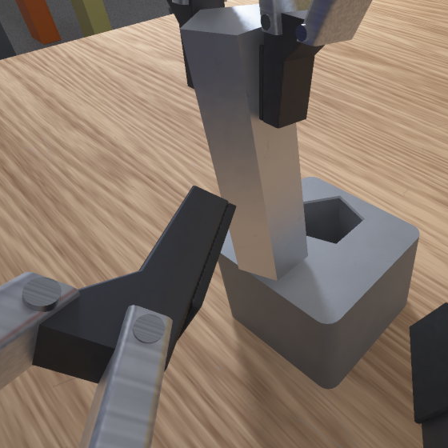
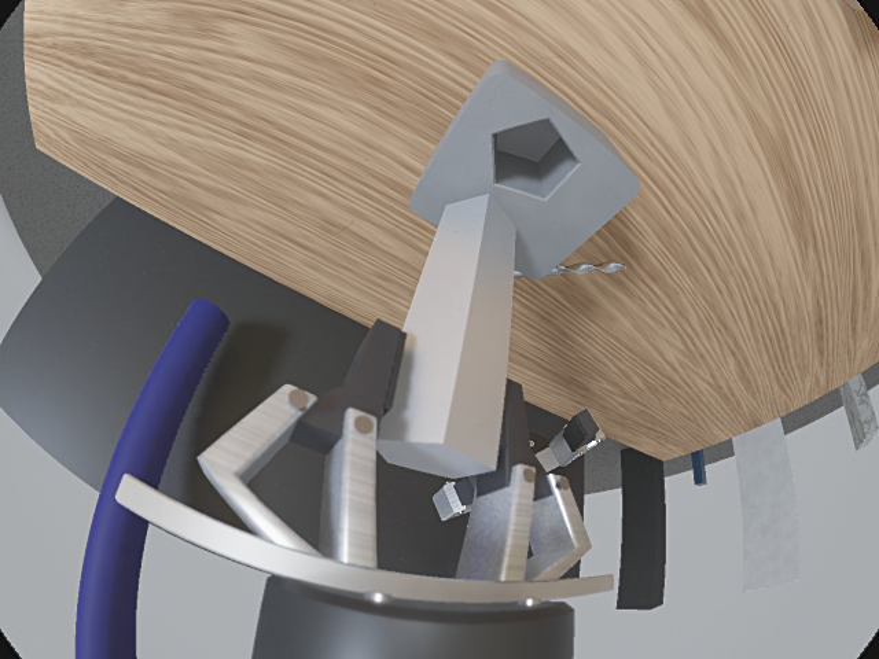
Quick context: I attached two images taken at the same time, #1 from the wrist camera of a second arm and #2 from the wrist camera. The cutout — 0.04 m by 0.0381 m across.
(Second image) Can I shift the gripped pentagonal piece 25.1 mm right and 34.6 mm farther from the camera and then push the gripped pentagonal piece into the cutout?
Not yet. That move goes the wrong way. Shift the gripped pentagonal piece 25.1 mm right and 34.6 mm closer to the camera. Then slide it straight in.
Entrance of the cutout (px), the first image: (326, 218)
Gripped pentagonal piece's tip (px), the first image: (272, 254)
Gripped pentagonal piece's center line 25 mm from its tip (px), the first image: (266, 218)
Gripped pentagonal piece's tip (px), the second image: (478, 224)
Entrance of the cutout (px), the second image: (532, 161)
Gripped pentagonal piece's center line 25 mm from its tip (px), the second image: (472, 254)
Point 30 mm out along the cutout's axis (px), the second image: (537, 191)
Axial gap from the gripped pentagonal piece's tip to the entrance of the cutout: 3.0 mm
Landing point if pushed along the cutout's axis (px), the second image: (478, 221)
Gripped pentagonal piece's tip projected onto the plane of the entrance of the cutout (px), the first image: (272, 258)
